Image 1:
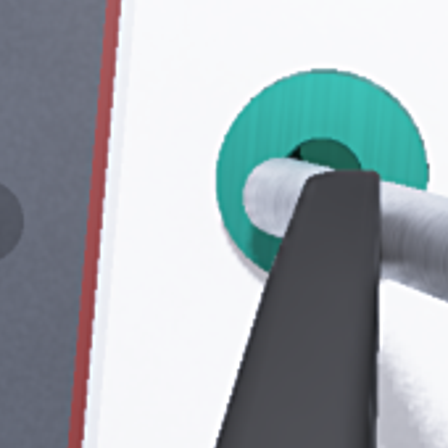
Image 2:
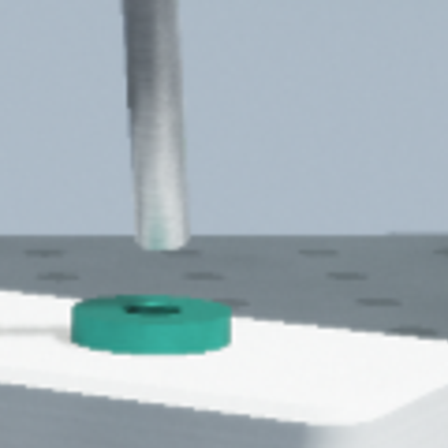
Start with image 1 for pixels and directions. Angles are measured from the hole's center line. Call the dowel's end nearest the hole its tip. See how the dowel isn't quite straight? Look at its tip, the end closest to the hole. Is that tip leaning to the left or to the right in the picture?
Left
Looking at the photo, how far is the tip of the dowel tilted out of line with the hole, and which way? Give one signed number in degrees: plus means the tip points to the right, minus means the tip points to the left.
-21°
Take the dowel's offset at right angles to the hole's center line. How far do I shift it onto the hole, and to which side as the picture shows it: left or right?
3 mm to the right
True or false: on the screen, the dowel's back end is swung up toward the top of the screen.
True
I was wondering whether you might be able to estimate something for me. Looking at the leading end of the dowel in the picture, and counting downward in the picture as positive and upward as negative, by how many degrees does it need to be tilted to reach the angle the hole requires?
-4°
